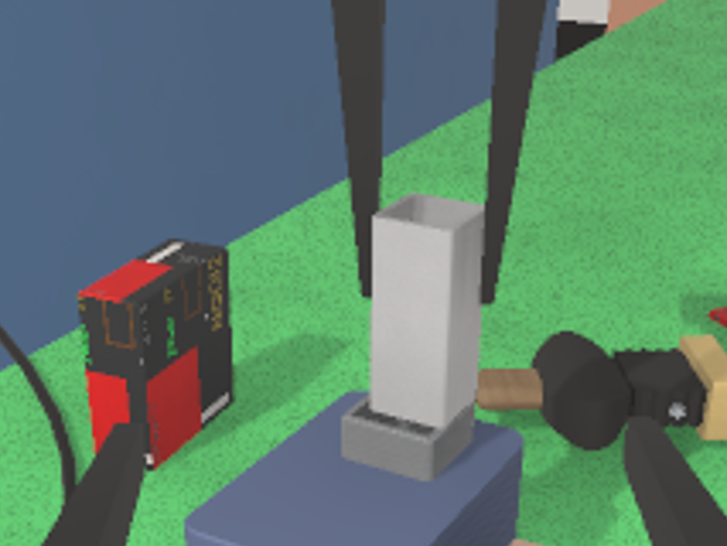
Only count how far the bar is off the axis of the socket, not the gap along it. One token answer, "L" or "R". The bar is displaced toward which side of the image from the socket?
R
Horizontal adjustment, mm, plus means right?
-3.4 mm
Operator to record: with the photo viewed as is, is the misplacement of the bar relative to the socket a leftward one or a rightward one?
Rightward
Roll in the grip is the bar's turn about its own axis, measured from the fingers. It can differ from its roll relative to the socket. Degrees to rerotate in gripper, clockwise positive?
-21°
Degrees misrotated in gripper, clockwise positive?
+21°
